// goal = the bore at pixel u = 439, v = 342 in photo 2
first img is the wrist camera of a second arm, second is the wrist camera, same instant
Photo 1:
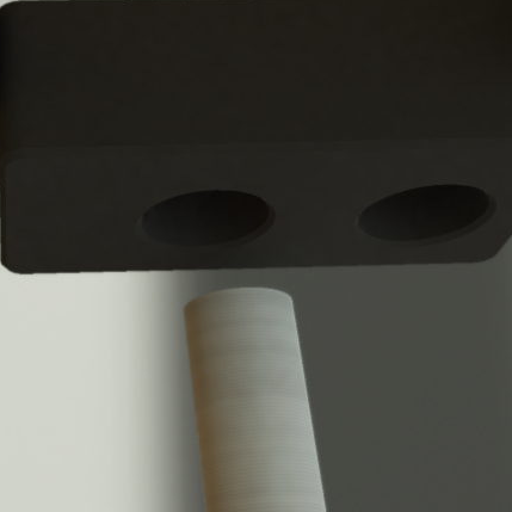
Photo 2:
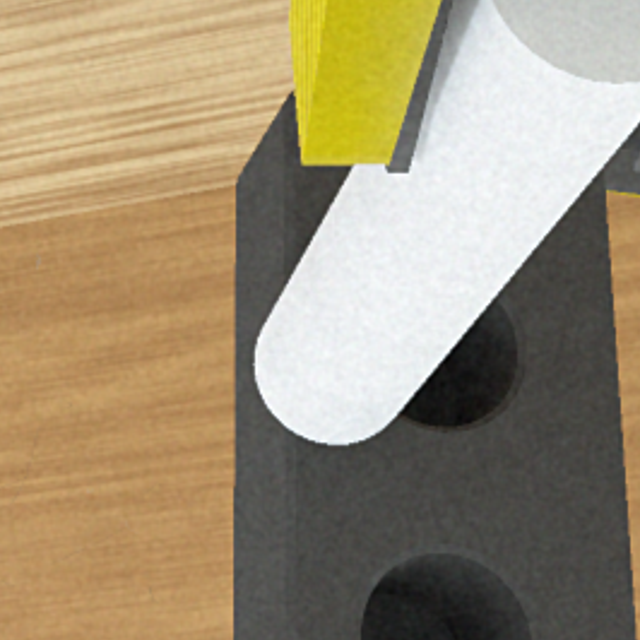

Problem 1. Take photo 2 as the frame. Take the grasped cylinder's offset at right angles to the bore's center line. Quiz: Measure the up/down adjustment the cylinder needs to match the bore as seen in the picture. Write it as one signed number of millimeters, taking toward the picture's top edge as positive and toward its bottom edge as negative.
+5 mm
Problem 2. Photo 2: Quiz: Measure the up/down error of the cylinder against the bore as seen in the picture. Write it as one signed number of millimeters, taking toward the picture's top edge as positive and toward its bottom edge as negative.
-5 mm
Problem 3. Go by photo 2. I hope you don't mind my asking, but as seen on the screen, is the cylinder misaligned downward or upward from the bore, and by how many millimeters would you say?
Downward, 5 mm
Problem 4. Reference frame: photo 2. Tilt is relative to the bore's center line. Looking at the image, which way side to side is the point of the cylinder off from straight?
Right
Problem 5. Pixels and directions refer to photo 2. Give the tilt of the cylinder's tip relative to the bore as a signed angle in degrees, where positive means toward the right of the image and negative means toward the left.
+4°
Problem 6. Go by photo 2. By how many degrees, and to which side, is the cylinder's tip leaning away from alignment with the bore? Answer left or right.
4 degrees, right
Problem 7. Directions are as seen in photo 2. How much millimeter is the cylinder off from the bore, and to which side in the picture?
12 mm to the left
